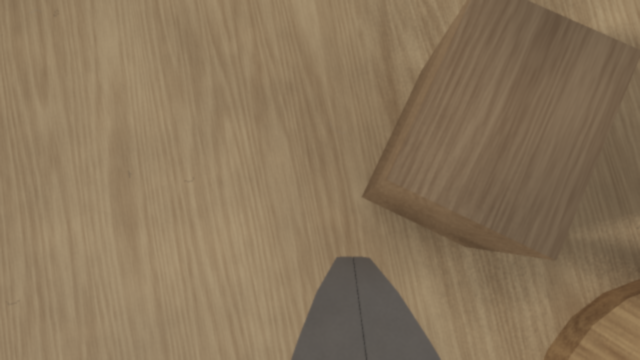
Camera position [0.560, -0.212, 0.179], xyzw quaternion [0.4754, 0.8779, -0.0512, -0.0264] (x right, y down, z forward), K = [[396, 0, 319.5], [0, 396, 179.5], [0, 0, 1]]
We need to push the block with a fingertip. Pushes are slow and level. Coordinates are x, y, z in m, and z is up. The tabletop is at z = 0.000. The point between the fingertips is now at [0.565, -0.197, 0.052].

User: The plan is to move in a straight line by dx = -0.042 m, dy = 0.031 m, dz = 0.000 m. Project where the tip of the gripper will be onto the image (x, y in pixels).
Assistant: [505, 205]

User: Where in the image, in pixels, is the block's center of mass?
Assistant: [471, 139]

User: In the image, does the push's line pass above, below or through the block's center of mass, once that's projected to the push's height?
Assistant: Below it

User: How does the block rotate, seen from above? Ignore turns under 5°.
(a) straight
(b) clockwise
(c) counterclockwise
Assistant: c
